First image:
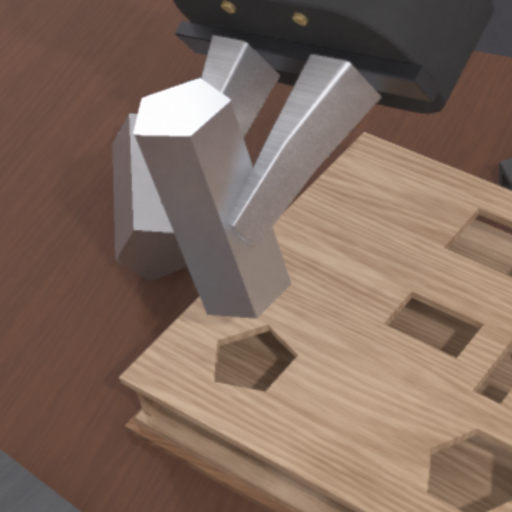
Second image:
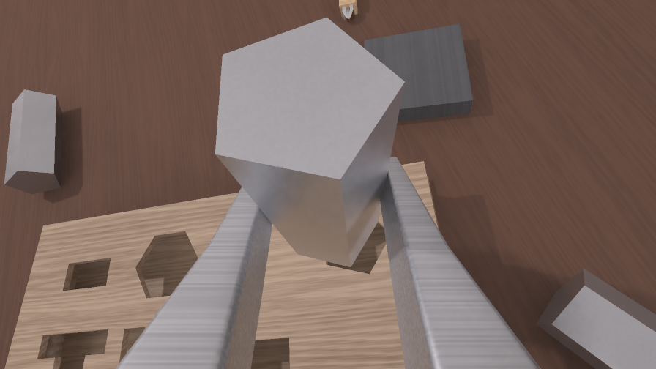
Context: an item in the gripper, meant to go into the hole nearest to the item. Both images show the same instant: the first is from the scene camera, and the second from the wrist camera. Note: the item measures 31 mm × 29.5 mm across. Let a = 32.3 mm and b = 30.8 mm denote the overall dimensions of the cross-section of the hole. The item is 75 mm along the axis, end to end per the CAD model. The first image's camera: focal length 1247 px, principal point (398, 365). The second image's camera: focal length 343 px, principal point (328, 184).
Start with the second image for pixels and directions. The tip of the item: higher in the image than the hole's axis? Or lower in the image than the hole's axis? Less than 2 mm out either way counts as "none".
Lower

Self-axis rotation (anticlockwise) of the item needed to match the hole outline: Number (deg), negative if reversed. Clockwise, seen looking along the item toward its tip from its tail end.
+0.7

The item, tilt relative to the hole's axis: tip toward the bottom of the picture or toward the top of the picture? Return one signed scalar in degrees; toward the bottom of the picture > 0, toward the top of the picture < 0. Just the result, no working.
+0.1

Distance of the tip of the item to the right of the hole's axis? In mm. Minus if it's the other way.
-2

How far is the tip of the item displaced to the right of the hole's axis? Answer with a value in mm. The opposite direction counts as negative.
-2

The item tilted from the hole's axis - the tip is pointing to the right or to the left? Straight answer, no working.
Left

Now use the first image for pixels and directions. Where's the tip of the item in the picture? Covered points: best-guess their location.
(246, 290)

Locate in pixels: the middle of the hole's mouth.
(252, 358)

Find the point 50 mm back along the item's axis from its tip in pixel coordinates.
(203, 175)

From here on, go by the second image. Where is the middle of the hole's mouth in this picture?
(353, 239)

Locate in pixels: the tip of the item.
(333, 224)

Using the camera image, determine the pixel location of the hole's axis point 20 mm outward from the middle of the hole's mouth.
(345, 227)

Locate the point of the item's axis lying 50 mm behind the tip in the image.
(318, 163)

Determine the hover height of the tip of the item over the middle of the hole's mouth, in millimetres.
35 mm

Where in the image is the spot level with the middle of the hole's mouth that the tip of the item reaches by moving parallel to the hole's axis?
(350, 245)

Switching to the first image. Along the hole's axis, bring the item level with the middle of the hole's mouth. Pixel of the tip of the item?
(261, 355)

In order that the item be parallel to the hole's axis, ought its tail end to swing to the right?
Yes
